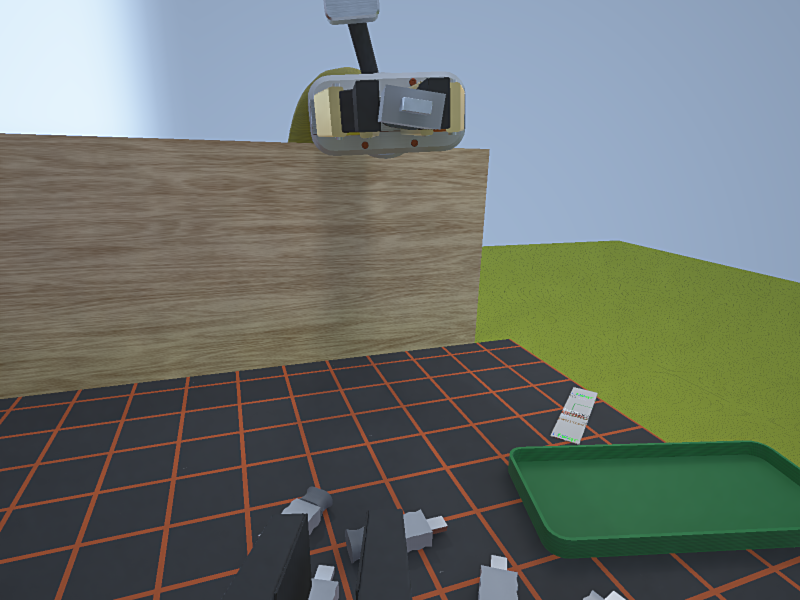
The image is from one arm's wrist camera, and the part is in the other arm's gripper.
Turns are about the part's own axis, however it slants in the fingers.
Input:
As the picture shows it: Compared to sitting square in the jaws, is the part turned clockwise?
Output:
yes
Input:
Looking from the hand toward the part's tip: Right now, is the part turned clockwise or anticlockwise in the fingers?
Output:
anticlockwise
